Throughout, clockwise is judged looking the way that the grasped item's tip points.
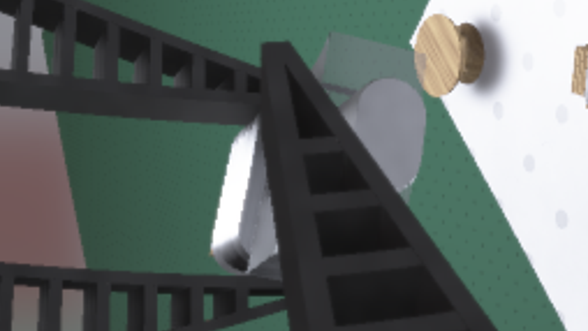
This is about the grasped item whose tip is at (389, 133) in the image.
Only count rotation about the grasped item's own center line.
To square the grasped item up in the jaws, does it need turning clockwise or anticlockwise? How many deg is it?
clockwise, 12 degrees
